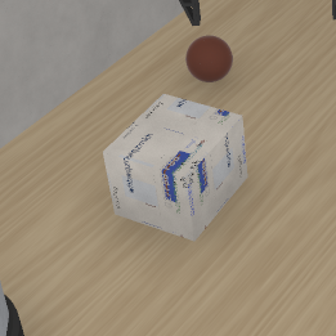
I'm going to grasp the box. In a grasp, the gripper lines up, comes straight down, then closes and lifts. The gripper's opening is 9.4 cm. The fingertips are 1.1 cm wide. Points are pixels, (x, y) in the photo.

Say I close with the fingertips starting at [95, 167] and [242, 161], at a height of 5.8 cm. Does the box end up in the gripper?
No
